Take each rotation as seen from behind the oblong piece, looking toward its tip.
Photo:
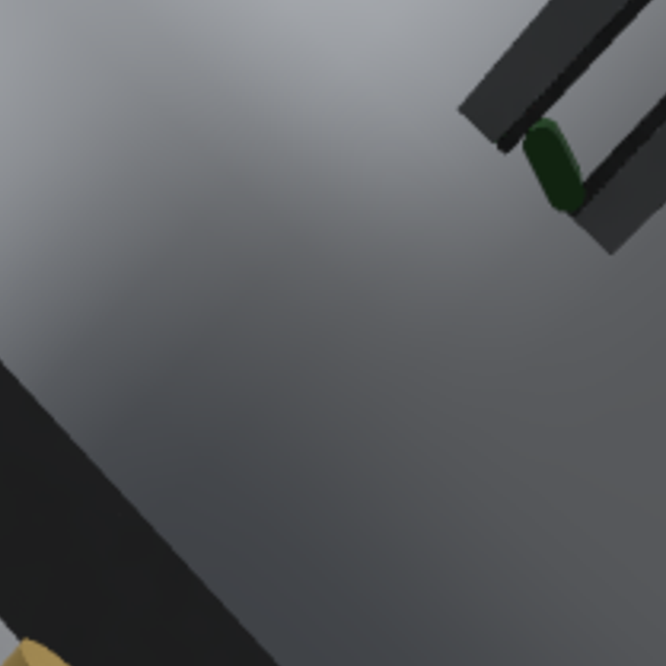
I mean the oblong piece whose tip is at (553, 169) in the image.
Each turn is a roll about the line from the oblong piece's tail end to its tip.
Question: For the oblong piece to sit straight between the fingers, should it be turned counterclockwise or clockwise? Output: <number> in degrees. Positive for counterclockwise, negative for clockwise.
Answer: -20
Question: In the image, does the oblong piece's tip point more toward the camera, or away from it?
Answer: Toward
